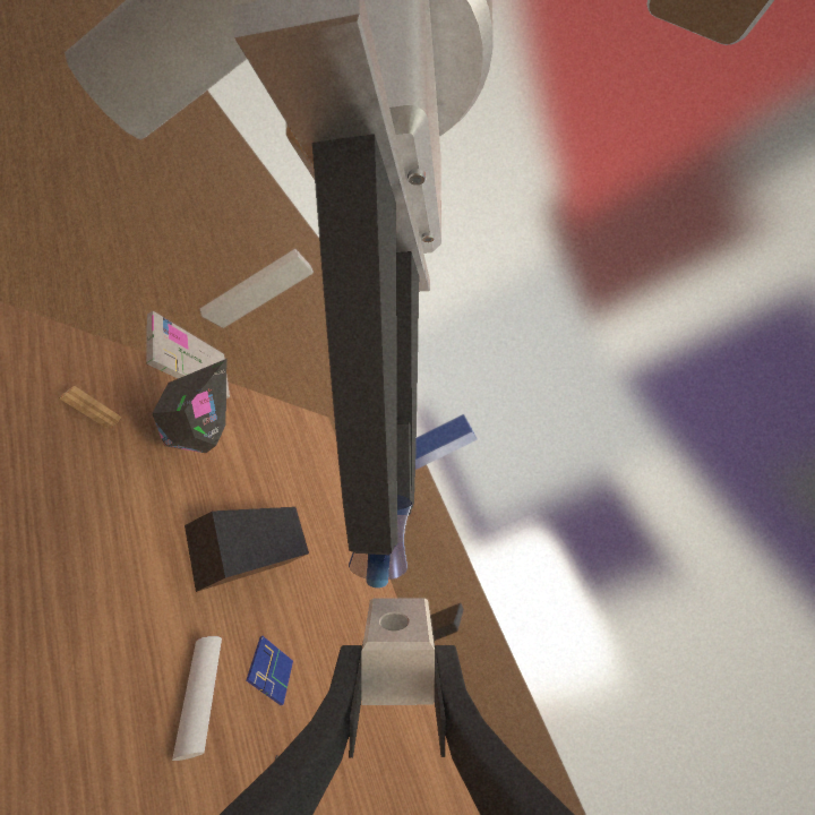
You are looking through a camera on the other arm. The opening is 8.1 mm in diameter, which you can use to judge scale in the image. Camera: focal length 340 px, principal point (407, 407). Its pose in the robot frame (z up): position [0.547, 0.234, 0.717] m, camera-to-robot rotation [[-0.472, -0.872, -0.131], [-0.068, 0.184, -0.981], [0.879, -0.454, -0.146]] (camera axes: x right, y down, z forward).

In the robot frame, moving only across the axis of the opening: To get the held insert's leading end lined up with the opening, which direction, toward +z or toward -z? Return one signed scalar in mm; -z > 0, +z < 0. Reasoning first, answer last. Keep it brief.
Move to the right ≈ 5.4 mm, along [-0.49, -0.12, 0.86]
Move further from the camera ≈ -9.4 mm, along [-0.09, -0.98, -0.19]
z: 5.4 × 0.86 + -9.4 × -0.19 = 6.4 mm
So: -6.4

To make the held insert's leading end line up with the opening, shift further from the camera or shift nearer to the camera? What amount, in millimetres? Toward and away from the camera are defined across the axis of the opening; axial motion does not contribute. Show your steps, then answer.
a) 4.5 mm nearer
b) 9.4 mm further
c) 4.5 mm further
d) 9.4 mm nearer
Tip at (377, 582), opening at (394, 620)
Gap along the axis ≈ 6.6 mm
Pushed straight in, it lands at (376, 602)
Its miss has a component of 18.7 px further from the camera
Scale that way ≈ 1.98 px/mm
Offset = 18.7 / 1.98 = 9.4 mm
So: d

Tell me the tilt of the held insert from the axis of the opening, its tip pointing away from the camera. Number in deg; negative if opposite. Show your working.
If it were straight, the held insert would be seen about 62° from end-on
It's seen about 62° from end-on
Its rear end leans 62 - 62 = 0°
So: 0

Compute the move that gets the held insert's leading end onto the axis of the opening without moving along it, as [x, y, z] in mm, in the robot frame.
[-1.7, 8.6, 6.5]

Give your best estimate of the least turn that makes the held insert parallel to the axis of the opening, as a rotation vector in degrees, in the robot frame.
[1, 3, 0]

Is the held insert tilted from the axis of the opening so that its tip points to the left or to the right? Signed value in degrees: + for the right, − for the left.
-3

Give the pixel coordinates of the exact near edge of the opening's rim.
(394, 630)

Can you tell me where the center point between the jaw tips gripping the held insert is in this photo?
(387, 527)

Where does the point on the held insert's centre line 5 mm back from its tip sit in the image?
(378, 566)

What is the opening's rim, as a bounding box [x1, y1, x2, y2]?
[380, 612, 407, 630]

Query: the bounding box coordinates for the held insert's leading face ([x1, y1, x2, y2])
[366, 576, 388, 588]

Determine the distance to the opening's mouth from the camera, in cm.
11.8 cm

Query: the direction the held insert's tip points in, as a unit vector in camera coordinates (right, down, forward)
[-0.07, 1.00, 0.02]

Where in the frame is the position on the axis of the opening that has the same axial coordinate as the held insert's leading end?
(394, 598)

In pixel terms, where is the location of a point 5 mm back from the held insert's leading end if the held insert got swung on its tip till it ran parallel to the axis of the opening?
(377, 566)

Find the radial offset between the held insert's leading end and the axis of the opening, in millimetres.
10.9
